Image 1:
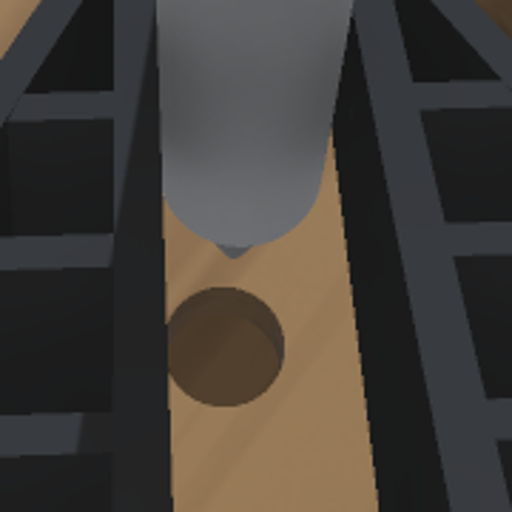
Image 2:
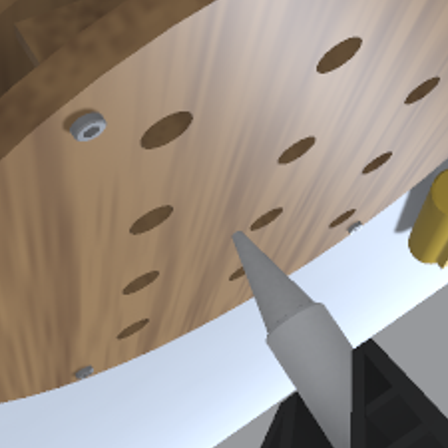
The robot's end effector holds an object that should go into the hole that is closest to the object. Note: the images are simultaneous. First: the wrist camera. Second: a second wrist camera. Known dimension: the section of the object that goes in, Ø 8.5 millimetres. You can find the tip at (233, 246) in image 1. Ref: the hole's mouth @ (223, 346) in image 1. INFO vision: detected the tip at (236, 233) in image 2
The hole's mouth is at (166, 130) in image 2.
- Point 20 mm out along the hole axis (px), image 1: (234, 258)
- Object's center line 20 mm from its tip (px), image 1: (241, 149)
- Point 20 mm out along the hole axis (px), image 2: (234, 234)
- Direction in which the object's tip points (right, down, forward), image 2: [-0.55, -0.81, 0.20]
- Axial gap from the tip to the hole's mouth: 20 mm
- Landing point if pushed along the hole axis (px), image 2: (169, 131)
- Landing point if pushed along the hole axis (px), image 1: (223, 335)

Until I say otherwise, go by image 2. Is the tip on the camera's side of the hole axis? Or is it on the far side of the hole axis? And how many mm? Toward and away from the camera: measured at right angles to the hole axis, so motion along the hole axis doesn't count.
1 mm to the far side

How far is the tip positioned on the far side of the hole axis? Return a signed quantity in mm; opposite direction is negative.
+1

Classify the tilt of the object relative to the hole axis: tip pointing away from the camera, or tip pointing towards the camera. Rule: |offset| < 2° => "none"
Away

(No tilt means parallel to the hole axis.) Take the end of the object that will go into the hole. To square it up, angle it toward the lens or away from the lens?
Toward the lens

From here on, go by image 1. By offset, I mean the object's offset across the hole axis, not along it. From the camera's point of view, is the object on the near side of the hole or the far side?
The far side.
